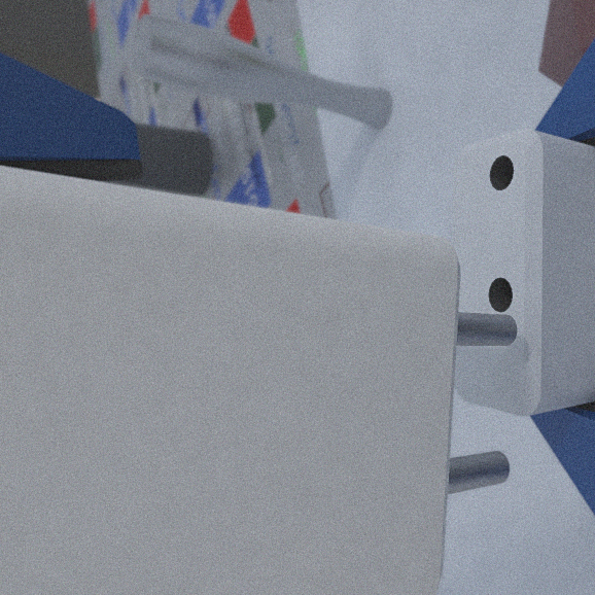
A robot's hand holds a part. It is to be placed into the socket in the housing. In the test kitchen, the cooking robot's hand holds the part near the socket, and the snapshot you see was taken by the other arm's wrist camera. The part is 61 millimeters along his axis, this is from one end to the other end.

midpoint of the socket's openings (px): (500, 234)
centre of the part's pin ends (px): (505, 397)
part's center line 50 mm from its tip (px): (67, 431)
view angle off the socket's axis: 46 degrees
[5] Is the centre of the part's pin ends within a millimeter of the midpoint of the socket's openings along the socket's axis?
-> no
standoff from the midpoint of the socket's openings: 5 mm
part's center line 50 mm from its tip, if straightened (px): (66, 476)
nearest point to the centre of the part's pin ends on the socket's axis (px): (476, 231)
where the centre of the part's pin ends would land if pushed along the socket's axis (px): (530, 393)
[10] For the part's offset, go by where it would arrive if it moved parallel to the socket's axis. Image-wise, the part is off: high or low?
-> Low
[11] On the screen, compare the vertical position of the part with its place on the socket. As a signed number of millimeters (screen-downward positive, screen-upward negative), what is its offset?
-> +24 mm
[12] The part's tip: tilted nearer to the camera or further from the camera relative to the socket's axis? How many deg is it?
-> nearer, 1 degree
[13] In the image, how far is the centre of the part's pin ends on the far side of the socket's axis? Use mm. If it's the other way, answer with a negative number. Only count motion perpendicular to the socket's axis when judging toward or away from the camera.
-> -5
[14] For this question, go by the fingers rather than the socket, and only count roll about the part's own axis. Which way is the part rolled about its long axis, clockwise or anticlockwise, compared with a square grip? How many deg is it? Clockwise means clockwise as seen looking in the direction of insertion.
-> 0 degrees
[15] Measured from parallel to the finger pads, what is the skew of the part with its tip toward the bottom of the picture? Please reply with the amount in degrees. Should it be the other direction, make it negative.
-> 12
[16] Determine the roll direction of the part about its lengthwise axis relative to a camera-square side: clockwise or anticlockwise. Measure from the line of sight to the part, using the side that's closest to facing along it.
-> clockwise
